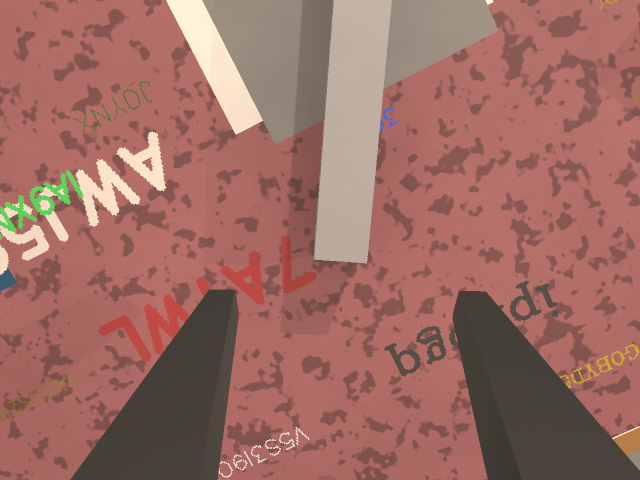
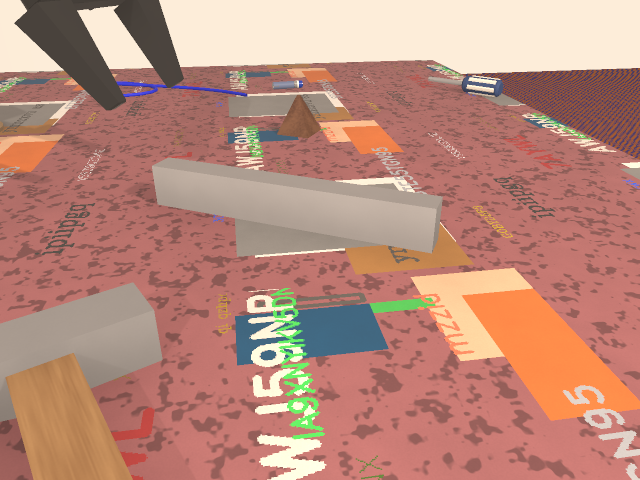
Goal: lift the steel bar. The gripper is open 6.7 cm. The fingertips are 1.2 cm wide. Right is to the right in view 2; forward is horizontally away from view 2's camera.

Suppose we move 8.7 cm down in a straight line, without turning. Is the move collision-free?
No.
